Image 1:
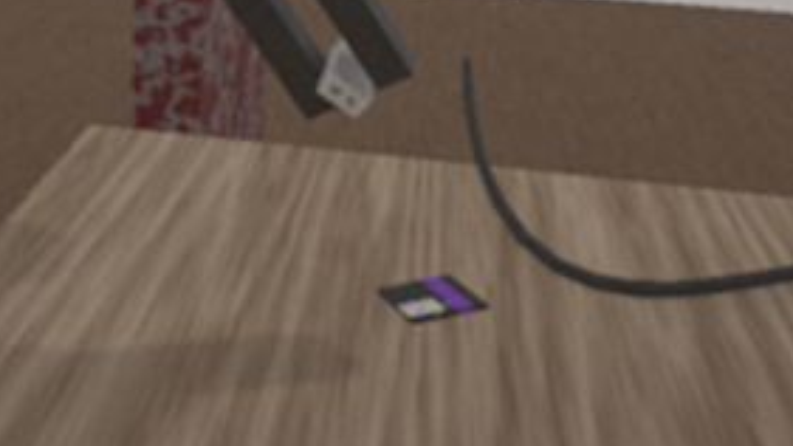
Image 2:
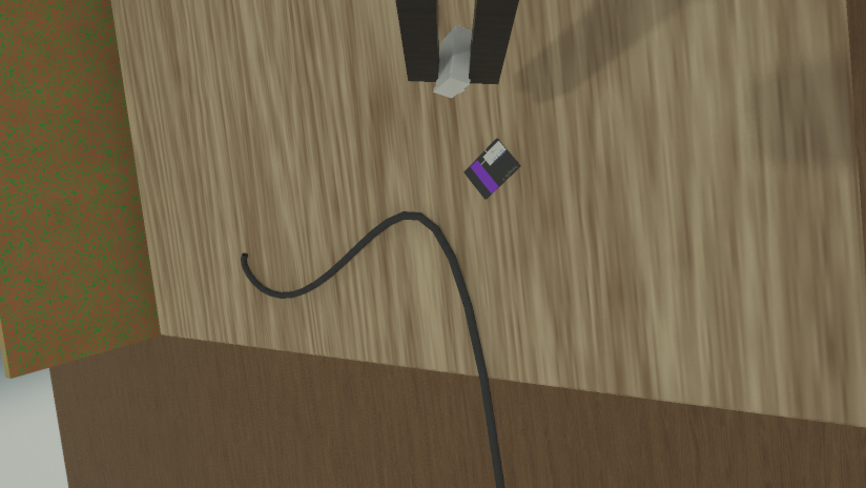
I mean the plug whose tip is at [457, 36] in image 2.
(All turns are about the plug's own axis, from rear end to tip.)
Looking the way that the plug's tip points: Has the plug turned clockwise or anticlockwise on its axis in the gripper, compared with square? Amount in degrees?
clockwise, 25.3°
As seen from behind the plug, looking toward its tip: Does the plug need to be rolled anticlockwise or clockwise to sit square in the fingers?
anticlockwise
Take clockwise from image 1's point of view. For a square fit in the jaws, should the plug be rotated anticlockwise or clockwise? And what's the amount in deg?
clockwise, 25.3°
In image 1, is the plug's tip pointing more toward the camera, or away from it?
toward
